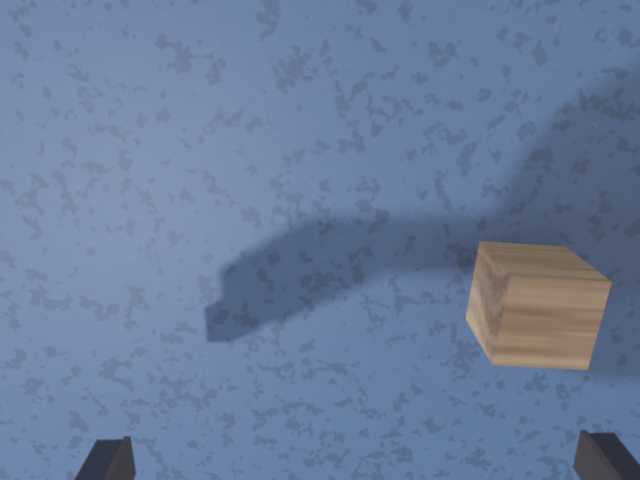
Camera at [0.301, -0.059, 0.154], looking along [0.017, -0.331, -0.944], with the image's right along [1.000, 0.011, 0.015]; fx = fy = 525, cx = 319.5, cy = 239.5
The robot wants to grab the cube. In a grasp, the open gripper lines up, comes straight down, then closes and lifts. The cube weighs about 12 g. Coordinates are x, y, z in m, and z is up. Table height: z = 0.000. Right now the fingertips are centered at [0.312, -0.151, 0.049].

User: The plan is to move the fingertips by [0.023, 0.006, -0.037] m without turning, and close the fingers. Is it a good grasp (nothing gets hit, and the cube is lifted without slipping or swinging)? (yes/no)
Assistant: no
